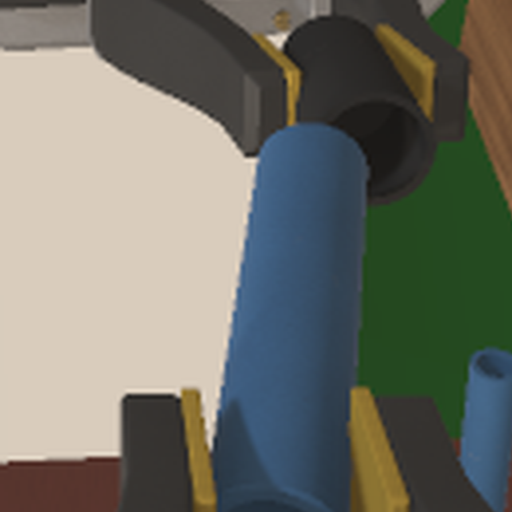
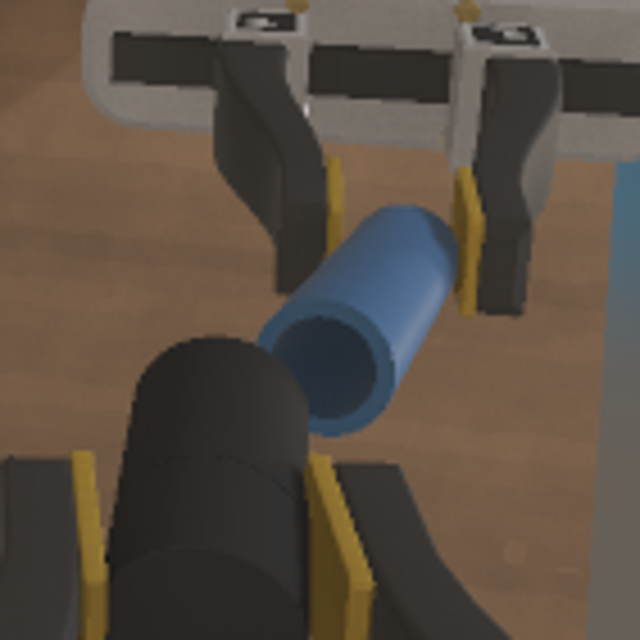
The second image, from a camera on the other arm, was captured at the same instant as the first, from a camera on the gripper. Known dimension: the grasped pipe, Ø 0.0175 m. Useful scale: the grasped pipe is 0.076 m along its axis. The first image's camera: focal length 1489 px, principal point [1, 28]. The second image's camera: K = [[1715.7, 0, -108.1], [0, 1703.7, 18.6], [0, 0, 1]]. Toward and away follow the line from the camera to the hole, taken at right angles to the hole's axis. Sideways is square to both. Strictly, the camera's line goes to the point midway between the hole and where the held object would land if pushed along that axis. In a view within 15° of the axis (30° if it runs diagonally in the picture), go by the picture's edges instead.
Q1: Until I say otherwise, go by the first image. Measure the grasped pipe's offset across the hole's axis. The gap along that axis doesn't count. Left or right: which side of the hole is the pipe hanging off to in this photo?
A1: left
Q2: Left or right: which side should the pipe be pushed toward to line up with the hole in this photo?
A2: right
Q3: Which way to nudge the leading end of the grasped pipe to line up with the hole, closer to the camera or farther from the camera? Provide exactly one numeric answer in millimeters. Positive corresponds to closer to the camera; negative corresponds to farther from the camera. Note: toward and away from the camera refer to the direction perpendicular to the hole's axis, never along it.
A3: -6.4
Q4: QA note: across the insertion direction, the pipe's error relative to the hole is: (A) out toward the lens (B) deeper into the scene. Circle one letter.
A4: A
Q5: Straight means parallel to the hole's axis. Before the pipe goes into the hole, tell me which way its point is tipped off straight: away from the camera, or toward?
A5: Toward
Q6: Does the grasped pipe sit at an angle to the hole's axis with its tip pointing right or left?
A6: Right
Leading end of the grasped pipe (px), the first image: [311, 168]
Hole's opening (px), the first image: [373, 149]
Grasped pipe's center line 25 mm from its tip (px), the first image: [301, 267]
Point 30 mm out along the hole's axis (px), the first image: [412, 227]
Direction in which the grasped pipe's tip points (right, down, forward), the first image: [0.24, -0.50, 0.83]
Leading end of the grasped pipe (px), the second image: [323, 367]
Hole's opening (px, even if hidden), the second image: [219, 413]
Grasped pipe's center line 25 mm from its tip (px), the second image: [355, 323]
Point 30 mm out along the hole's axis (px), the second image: [229, 302]
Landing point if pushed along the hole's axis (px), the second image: [324, 413]
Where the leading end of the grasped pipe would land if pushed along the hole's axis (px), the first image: [301, 141]
